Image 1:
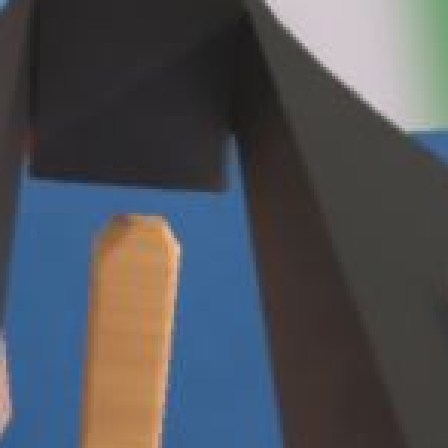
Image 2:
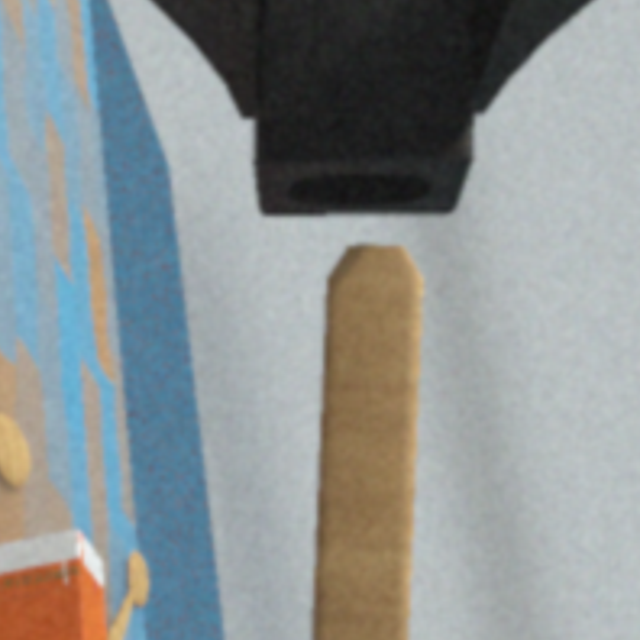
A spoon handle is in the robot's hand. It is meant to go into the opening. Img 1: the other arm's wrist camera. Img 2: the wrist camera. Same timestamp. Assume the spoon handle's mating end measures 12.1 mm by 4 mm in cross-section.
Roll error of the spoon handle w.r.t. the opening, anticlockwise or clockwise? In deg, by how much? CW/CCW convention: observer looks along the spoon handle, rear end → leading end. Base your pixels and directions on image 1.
0°

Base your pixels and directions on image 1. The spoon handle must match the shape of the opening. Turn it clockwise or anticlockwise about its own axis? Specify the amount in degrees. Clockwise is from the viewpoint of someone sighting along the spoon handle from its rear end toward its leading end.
0°

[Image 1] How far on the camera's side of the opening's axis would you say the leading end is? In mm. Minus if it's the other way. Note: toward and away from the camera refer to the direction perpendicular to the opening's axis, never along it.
3.5

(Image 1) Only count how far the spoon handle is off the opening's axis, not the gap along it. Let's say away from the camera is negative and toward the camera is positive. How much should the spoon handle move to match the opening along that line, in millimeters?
-3.5 mm

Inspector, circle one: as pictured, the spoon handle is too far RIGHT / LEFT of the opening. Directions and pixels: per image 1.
Right

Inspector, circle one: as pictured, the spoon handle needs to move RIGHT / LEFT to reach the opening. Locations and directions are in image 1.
Left
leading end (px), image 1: (138, 220)
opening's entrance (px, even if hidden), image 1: (126, 151)
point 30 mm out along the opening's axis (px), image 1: (114, 326)
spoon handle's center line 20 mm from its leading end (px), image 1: (128, 337)
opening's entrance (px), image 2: (359, 190)
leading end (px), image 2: (375, 248)
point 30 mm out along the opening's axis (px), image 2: (352, 420)
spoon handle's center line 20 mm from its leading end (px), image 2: (369, 405)
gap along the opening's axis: 8.7 mm
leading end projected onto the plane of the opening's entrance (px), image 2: (377, 179)
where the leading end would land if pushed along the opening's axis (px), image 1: (142, 166)
